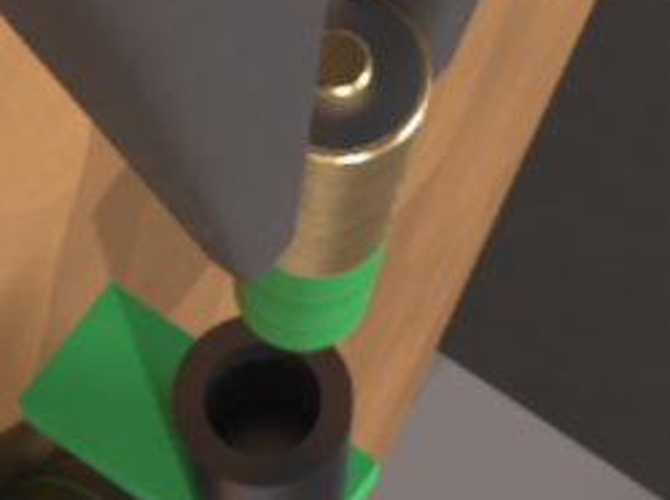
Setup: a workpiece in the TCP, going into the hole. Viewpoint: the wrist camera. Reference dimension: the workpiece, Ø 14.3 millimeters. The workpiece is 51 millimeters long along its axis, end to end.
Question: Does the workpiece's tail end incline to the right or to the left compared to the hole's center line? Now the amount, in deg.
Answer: right, 3 degrees
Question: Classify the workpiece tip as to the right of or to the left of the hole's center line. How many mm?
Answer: right, 4.9 mm
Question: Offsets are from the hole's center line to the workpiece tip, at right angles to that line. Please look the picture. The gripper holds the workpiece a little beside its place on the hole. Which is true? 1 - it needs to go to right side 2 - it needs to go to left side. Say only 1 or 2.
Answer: 2
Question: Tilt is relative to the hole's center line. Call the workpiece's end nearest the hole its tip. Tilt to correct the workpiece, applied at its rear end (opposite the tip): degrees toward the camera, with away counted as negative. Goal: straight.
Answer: -5°
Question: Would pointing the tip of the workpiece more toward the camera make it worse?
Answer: No
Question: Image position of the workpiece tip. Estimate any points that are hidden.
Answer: (301, 286)
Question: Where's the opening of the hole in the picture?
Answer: (262, 399)
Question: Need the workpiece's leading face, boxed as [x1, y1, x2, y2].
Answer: [233, 221, 368, 351]
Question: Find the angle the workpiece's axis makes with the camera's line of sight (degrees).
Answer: 19 degrees
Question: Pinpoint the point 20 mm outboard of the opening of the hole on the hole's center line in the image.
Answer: (258, 341)
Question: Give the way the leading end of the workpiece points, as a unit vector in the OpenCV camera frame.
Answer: [-0.08, 0.13, 0.99]
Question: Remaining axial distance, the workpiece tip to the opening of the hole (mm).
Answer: 35.9 mm
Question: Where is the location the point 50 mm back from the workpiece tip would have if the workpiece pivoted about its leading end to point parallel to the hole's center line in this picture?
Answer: (300, 20)
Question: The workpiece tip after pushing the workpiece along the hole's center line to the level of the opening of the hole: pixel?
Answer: (301, 398)
